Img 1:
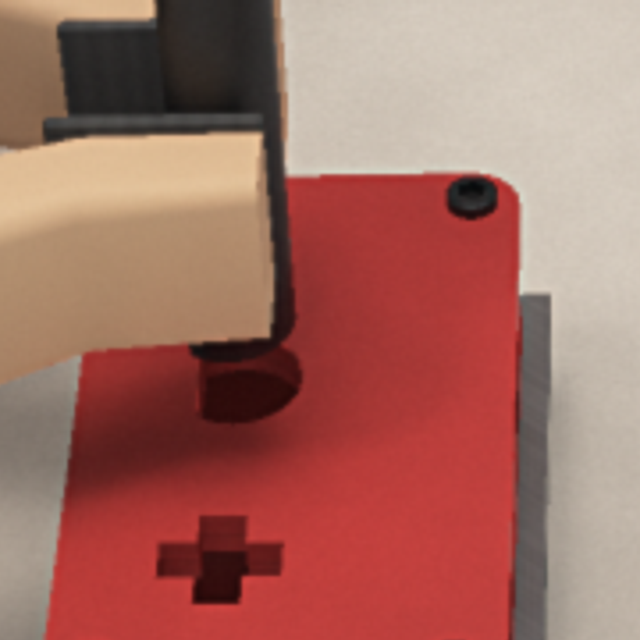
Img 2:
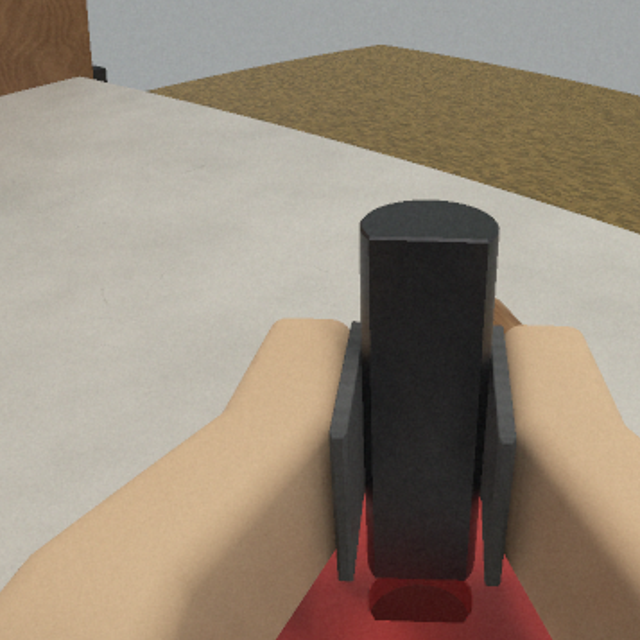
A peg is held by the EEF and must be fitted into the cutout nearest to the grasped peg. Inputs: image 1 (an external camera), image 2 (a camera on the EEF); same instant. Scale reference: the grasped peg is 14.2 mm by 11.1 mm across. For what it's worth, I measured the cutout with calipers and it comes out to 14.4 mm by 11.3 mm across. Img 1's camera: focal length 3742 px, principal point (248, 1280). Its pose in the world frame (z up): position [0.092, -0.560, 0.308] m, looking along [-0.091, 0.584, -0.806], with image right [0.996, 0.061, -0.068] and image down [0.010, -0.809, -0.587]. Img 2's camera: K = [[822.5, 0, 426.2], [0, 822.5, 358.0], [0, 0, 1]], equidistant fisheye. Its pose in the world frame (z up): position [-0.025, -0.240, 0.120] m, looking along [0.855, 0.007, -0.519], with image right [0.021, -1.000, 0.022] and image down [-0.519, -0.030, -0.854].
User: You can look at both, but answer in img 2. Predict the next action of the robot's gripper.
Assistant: It's lined up and straight, so slide it straight in.
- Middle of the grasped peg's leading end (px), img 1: (231, 321)
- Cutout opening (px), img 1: (237, 378)
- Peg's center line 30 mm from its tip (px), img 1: (210, 87)
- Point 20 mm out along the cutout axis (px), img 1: (223, 230)
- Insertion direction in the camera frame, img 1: [0.07, 0.59, 0.81]
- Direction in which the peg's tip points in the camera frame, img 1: [0.07, 0.59, 0.81]
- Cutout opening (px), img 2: (420, 598)
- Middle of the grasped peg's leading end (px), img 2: (421, 558)
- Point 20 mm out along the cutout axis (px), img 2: (422, 489)
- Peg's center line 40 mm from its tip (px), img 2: (428, 283)
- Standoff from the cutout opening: 7.9 mm
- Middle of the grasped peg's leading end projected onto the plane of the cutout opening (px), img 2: (420, 598)
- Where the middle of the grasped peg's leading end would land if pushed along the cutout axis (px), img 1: (236, 378)
